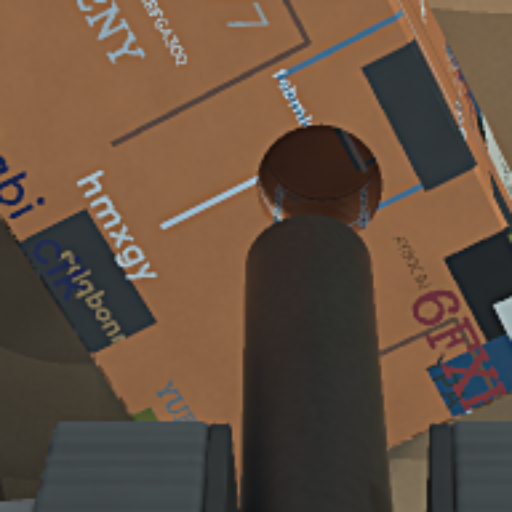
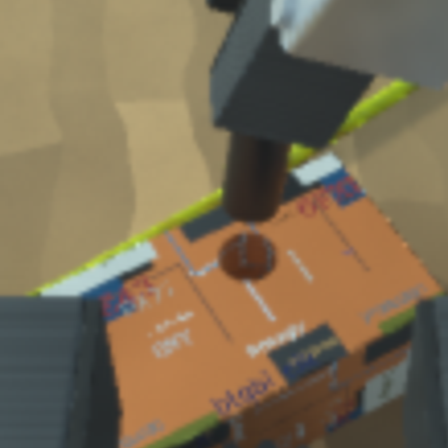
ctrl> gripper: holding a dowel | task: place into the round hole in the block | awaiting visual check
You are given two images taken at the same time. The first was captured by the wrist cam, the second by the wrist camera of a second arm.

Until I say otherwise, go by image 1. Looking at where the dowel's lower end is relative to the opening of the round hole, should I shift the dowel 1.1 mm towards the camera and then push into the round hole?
No. Swing the dowel's tail end 3.4 deg left and 8.4 deg towards the camera, pivoting on its leading end. Then make that move, and guide it straight in.
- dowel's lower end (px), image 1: [308, 270]
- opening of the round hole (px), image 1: [319, 186]
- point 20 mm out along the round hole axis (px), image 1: [312, 275]
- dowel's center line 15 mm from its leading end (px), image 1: [312, 377]
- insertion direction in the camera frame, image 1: [0.00, -0.51, 0.86]
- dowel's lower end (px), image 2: [250, 201]
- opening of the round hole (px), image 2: [248, 256]
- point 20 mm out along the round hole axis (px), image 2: [243, 187]
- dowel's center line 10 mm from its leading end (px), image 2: [257, 160]
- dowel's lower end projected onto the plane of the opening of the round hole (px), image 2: [253, 258]
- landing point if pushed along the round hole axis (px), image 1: [314, 197]

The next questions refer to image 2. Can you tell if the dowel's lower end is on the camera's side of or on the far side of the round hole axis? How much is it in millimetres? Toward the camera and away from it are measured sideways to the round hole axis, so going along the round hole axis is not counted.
0.4 mm to the camera's side
